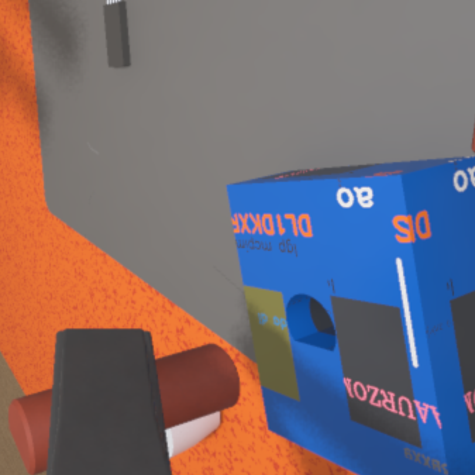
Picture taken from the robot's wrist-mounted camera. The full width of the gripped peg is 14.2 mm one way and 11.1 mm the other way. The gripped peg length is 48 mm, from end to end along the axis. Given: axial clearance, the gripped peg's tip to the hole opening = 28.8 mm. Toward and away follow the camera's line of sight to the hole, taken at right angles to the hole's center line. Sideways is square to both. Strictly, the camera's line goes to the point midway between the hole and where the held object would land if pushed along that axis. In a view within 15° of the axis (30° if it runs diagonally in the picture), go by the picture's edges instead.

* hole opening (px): (309, 326)
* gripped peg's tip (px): (221, 374)
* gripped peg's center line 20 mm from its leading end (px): (144, 398)
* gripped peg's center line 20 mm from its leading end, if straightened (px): (145, 403)
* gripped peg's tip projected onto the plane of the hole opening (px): (316, 337)
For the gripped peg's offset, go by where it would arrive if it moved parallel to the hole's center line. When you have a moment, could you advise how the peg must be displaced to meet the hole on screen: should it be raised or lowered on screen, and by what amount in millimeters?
Raised, 3.2 mm
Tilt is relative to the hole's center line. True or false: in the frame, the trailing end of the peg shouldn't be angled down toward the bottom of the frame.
False
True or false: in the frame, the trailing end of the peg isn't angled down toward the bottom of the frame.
True
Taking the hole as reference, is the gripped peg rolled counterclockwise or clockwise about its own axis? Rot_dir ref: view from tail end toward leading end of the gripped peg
clockwise
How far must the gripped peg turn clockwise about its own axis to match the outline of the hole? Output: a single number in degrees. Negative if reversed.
-27
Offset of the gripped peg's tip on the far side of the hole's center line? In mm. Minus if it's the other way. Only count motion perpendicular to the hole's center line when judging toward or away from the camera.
-0.5
